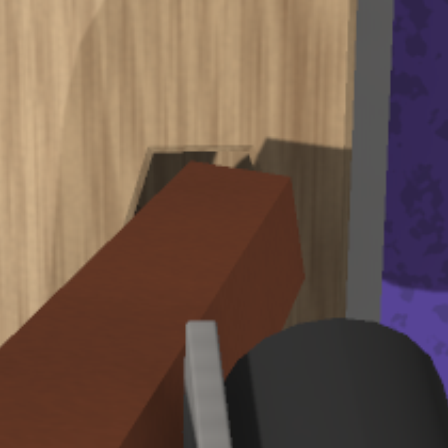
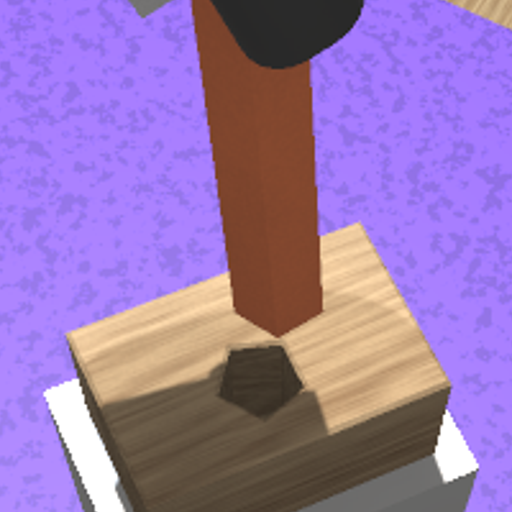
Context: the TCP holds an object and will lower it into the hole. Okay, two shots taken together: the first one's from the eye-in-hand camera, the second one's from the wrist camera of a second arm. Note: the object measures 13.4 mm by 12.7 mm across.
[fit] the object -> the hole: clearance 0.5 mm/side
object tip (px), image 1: (229, 238)
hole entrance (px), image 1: (200, 218)
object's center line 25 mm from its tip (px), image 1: (185, 301)
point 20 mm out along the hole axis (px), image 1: (201, 257)
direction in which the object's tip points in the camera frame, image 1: [0.21, -0.37, 0.91]
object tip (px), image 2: (279, 301)
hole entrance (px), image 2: (259, 377)
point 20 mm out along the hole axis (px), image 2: (258, 313)
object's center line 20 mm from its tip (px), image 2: (270, 207)
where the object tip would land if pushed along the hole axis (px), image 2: (279, 382)
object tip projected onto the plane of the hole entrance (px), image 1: (224, 191)
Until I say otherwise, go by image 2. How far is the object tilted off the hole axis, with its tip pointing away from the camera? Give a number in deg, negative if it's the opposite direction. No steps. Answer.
-7.5
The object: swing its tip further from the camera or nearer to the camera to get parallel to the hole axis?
further
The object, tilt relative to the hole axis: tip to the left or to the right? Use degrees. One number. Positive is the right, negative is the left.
3.5
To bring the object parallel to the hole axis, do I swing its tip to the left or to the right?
left
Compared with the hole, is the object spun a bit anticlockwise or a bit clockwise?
clockwise
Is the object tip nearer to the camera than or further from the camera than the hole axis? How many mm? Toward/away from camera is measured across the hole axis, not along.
nearer, 1.1 mm
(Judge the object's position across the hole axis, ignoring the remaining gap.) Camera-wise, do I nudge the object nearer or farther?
farther
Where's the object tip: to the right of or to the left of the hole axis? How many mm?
right, 3.2 mm
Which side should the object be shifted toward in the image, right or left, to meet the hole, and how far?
Left, 3.2 mm
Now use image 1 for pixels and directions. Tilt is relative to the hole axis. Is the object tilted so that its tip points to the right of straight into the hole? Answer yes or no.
yes
